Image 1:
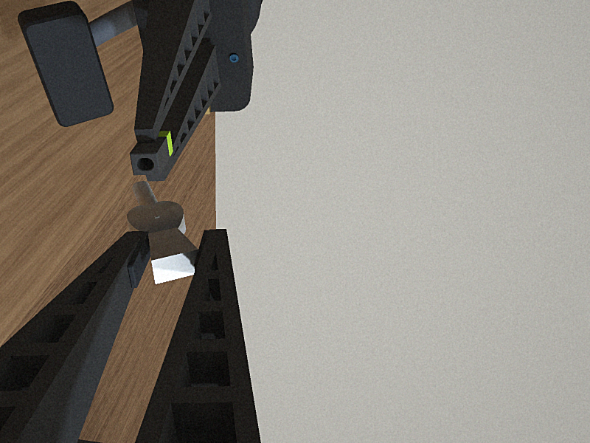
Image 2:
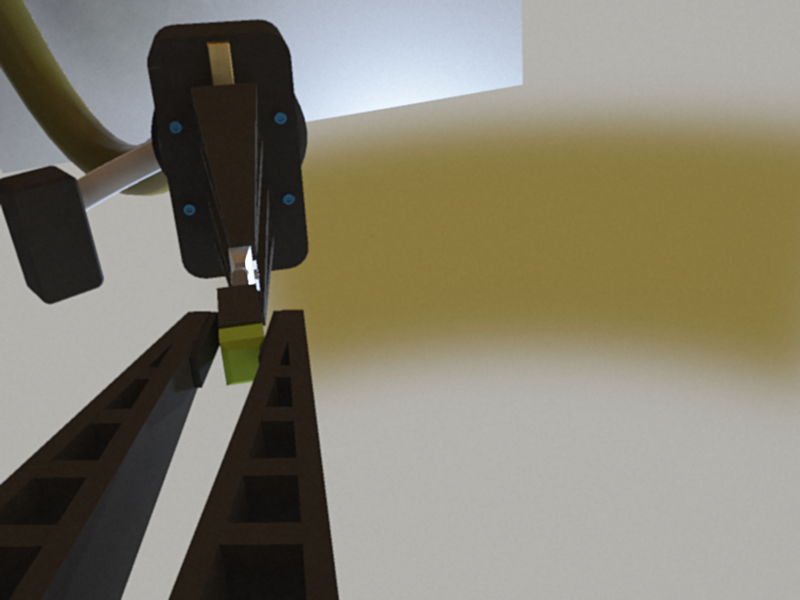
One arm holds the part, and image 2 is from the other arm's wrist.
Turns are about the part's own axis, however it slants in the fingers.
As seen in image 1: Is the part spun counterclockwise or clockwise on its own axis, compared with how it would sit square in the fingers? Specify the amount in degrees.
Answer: 0°
